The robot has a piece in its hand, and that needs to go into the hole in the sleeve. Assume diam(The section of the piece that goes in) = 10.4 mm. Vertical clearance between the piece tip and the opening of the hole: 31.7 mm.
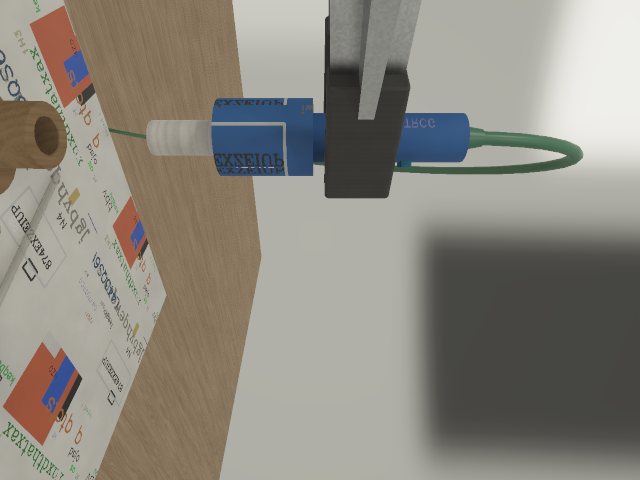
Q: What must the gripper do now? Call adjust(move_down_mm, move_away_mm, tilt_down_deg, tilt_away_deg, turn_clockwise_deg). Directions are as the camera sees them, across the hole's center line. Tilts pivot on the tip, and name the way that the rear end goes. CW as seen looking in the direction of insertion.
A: adjust(0.0, 0.0, 1, -2, 0)
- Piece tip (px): (152, 137)
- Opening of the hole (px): (47, 135)
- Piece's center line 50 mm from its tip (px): (321, 137)
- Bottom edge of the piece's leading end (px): (154, 154)
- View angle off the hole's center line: 57°
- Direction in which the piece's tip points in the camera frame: [-1.00, 0.00, 0.00]
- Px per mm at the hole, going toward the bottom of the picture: 3.5
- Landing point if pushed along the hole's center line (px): (47, 135)
